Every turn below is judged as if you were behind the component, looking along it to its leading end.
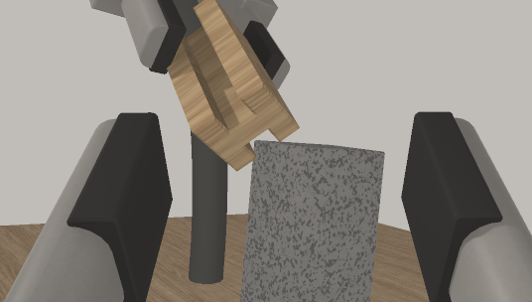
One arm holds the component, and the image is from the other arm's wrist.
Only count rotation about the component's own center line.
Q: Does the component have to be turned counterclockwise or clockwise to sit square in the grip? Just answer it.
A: Clockwise

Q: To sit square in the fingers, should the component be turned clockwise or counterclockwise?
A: Clockwise
